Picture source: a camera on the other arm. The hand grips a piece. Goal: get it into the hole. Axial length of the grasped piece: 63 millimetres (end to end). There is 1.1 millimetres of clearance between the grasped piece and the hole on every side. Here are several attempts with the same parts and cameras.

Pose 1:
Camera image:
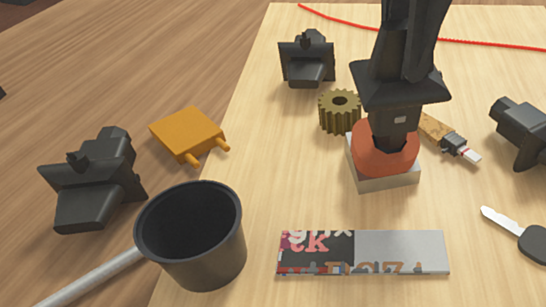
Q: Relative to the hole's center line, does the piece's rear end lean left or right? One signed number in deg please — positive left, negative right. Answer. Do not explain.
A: 4
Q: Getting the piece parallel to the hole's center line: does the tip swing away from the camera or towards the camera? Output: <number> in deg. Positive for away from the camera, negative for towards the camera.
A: 9
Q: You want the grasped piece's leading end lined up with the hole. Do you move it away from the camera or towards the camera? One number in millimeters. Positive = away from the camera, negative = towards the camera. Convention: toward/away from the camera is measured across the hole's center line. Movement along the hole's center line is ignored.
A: 0
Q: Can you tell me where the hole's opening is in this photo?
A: (389, 138)
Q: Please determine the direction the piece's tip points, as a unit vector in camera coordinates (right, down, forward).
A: [-0.05, 0.59, 0.80]

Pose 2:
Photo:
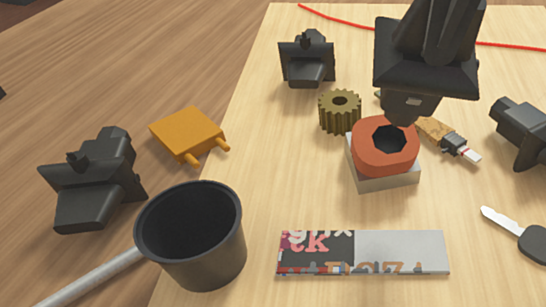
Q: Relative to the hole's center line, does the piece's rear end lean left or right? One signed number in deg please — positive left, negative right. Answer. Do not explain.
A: -6
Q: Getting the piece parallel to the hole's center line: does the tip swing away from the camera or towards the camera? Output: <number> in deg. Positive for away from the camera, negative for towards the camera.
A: -2
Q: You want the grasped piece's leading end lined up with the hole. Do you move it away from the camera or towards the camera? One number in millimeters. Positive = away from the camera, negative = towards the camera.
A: 4
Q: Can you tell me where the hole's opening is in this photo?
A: (389, 138)
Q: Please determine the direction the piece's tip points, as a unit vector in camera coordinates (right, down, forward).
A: [-0.17, 0.39, 0.91]

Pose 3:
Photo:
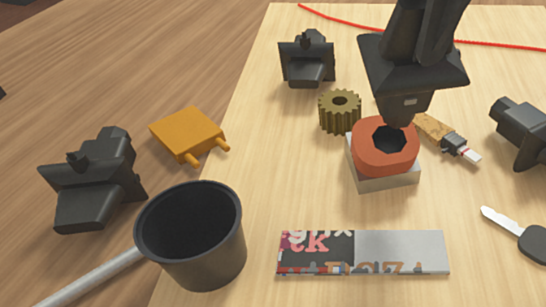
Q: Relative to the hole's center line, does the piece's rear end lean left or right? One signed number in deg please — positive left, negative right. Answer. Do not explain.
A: 0
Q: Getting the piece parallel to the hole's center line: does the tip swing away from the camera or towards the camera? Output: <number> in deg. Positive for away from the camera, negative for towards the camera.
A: 0
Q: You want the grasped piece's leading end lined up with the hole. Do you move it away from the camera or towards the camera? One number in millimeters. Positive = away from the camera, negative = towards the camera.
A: -1
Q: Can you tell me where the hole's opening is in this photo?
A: (389, 138)
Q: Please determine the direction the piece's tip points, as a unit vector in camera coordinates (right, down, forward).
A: [-0.09, 0.44, 0.89]

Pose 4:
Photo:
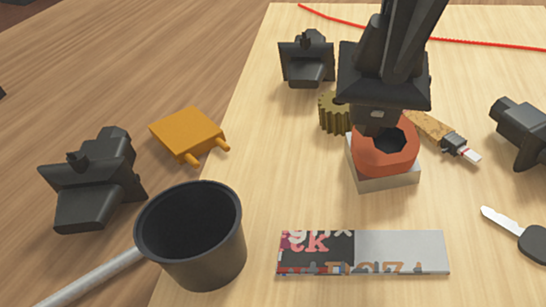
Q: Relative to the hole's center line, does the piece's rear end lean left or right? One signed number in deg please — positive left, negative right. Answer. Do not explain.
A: -4
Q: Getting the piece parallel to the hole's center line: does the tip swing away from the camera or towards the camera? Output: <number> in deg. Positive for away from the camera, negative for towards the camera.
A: -1
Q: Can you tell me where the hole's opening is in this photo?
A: (389, 138)
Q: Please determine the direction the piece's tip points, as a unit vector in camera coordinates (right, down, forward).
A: [-0.15, 0.42, 0.89]

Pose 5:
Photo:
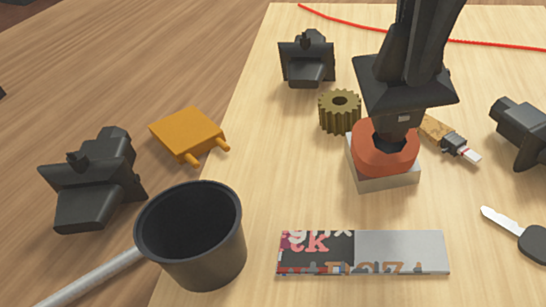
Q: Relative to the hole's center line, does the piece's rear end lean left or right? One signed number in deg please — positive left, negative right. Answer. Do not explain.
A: 0
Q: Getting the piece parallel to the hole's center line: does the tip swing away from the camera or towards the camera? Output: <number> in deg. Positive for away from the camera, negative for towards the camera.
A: 0
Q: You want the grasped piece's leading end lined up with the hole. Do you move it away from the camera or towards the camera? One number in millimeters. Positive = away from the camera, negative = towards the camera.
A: 0
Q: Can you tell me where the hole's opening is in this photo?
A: (389, 138)
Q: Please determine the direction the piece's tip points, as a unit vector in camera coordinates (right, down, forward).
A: [-0.08, 0.45, 0.89]

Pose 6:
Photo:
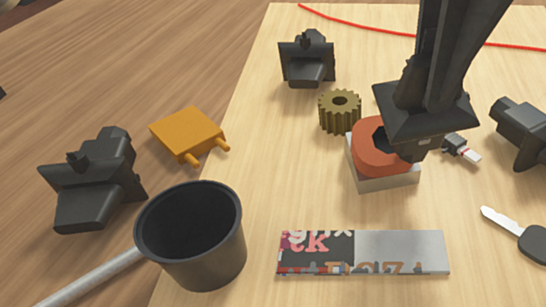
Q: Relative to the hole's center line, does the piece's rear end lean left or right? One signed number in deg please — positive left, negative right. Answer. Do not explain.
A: 3
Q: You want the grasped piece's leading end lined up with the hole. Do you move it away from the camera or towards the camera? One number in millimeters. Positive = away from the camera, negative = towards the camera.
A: 5
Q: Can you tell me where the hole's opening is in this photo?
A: (389, 138)
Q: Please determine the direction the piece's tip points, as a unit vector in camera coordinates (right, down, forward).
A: [-0.04, 0.45, 0.89]
